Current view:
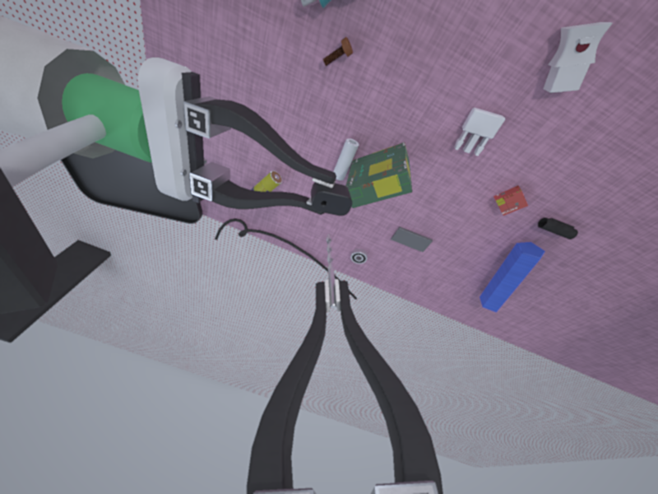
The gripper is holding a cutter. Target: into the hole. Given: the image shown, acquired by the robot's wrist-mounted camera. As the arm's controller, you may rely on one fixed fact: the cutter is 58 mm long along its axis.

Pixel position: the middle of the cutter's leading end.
[328, 235]

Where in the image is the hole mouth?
[324, 203]

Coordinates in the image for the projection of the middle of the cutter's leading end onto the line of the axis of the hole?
[325, 214]

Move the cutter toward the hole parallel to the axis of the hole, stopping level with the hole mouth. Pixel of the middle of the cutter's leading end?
[327, 224]

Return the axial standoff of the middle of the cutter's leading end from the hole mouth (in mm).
12.7

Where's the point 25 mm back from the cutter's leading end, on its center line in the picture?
[330, 261]

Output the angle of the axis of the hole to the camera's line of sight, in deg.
33

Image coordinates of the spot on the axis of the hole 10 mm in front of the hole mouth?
[325, 212]

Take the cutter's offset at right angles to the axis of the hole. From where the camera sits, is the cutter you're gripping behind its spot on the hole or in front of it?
Behind

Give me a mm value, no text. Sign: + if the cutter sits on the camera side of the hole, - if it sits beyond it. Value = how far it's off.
-18.2

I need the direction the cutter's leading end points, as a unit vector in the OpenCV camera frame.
[-0.04, -0.67, 0.75]
